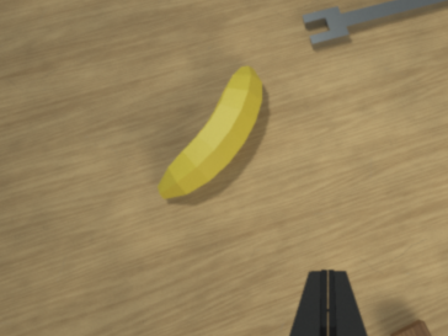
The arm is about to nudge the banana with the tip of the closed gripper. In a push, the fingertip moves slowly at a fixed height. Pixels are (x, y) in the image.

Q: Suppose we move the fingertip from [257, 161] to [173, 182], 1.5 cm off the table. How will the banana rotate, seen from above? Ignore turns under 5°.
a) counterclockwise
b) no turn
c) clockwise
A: c
